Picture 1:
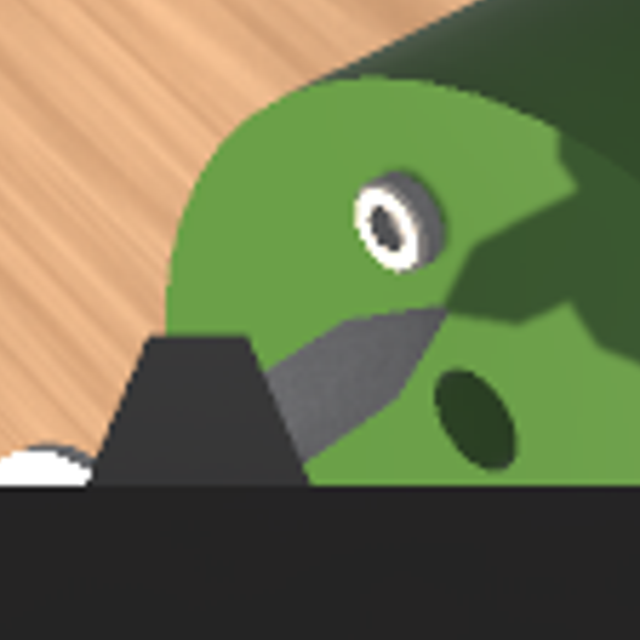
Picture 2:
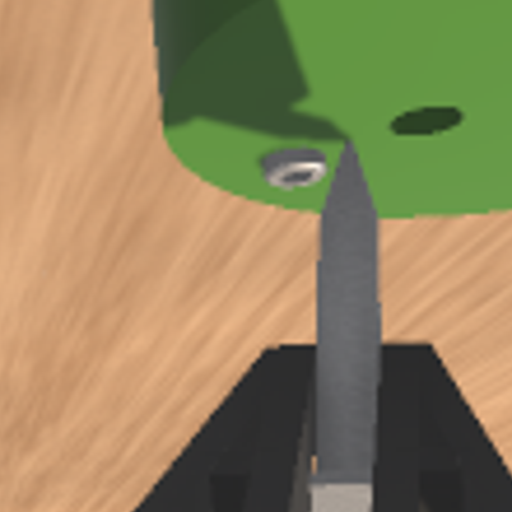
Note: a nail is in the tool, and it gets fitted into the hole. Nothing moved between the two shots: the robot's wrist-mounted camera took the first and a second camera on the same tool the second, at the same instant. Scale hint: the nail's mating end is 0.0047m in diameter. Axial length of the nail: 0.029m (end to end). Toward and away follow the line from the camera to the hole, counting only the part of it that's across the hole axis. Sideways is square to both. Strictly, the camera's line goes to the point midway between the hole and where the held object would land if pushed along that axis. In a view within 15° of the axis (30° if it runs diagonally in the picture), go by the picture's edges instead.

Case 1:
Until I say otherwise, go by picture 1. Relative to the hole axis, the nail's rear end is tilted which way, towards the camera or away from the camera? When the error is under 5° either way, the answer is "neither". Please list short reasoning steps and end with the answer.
If it were straight, the nail would be seen about 54° from end-on
It's seen about 41° from end-on
Its rear end leans 54 - 41 = 13° towards the camera, so its leading end points away from the camera
So: towards
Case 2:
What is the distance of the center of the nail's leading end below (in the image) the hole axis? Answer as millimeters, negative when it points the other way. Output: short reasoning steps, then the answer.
Leading end at (442, 311), hole at (475, 420)
Gap along the axis ≈ 0.2 mm
Pushed straight in, it lands at (445, 309)
Its miss has a component of 110.2 px up in the image
Scale that way ≈ 19.58 px/mm
Offset = 110.2 / 19.58 = 5.6 mm
So: -5.6
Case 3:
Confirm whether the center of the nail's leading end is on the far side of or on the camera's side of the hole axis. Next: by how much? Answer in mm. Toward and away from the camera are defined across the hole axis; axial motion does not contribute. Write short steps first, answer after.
Picture 1: leading end at (442, 311), hole at (475, 420)
Picture 2: leading end at (349, 143), hole at (426, 121)
Let g be the gap along the axis, d the offset away from picture 1's camera, and s the offset downward in picture 1
s ≈ -5.6 mm
In picture 1 it looks -1.6 mm out along the axis: 0.82 g + 0.57 d + 0.02 s = -1.6
In picture 2 it looks -6.2 mm across the axis (right is positive): 0.65 d + 0.76 s = -6.2
Solving: g = 0.3 mm, d = -3.0 mm
So: camera's side, 3.0 mm
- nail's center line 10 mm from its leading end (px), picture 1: (330, 386)
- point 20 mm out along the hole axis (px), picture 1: (184, 604)
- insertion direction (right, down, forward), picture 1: [0.75, -0.35, 0.56]
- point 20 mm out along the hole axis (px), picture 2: (467, 374)
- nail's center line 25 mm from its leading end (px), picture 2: (348, 447)
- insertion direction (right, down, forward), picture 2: [-0.15, -0.94, 0.32]
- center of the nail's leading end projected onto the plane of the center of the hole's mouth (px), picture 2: (348, 140)
